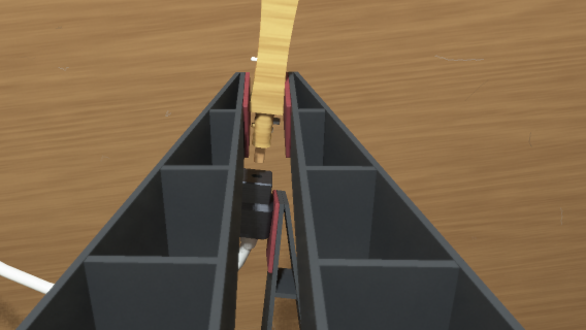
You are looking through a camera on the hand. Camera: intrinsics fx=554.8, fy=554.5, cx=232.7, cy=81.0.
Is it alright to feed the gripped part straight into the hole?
Yes. It's lined up and straight, so push it straight in.
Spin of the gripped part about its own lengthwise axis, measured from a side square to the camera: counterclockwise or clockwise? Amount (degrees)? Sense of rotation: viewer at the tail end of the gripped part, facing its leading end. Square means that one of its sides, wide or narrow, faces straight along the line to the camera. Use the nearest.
Hard to tell from this view: probably between 31° clockwise and 10° counterclockwise. I'd look again from closer, or from another side.
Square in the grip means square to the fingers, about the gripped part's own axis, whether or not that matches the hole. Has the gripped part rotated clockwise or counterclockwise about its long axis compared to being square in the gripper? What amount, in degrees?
Can't tell exactly from this view: somewhere between 24° clockwise and 16° counterclockwise. I'd look again from closer, or from another side.
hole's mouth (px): (256, 176)
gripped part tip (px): (258, 161)
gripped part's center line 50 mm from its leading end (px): (276, 21)
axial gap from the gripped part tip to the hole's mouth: 6 mm
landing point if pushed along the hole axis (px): (257, 176)
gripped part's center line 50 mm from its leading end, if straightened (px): (276, 21)
